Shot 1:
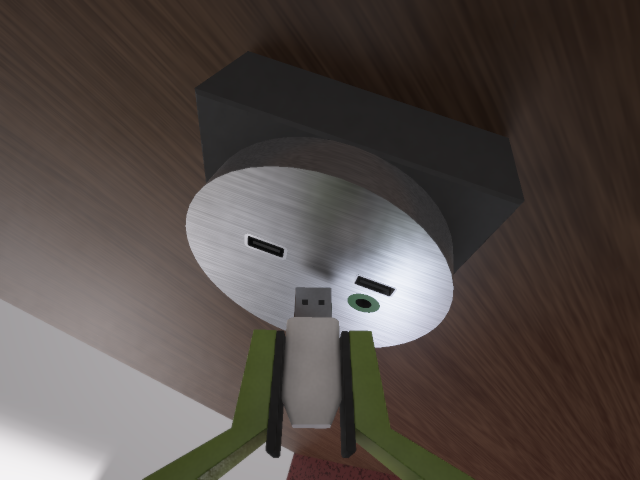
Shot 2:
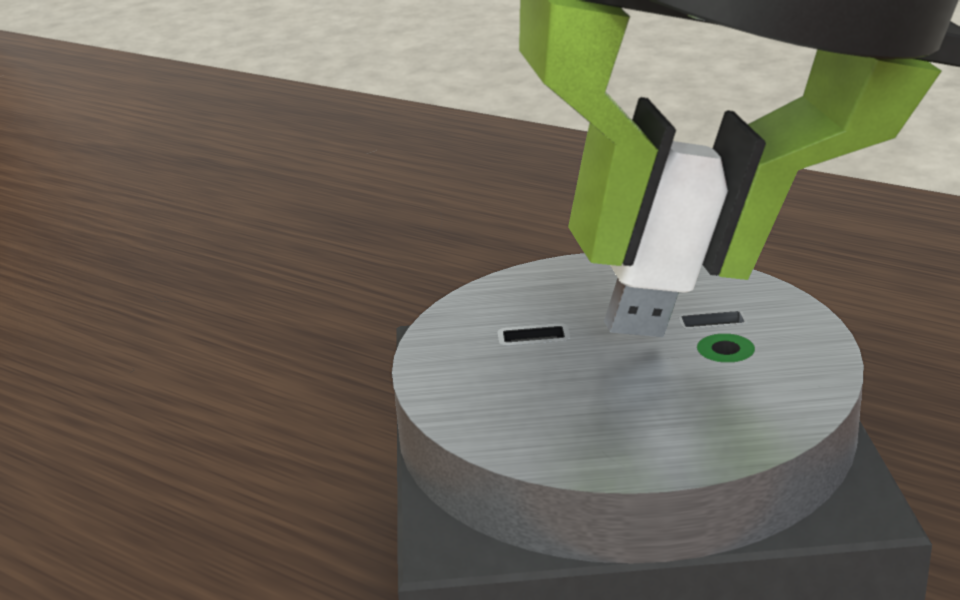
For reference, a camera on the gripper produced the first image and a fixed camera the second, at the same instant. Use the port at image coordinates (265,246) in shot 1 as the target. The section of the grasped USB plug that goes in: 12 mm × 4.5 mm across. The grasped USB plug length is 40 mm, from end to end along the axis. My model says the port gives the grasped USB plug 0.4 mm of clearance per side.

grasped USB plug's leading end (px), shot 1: x=313, y=290
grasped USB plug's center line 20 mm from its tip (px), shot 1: x=312, y=349
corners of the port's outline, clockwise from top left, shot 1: x=247, y=235, x=284, y=248, x=282, y=258, x=247, y=245
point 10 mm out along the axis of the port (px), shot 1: x=252, y=270
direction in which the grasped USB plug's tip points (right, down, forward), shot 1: [0.00, -0.77, 0.63]
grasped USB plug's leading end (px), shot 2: x=633, y=329
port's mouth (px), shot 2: x=533, y=334
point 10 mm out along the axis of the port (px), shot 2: x=531, y=292
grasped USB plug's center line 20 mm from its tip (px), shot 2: x=662, y=242
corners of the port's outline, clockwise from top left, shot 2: x=502, y=330, x=562, y=325, x=565, y=337, x=504, y=343
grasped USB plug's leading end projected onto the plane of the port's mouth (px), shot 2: x=633, y=347
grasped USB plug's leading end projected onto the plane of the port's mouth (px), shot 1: x=316, y=280
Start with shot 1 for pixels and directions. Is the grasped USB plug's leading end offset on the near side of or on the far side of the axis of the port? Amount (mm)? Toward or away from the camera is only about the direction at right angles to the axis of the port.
6.2 mm to the far side
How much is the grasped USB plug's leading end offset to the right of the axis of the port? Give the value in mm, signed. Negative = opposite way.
20.6
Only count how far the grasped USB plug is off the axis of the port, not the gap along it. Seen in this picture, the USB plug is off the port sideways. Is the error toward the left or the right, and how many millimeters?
Toward the right, 20.6 mm
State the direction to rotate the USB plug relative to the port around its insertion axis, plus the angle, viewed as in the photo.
clockwise, 9.5°
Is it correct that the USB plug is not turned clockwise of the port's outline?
Yes
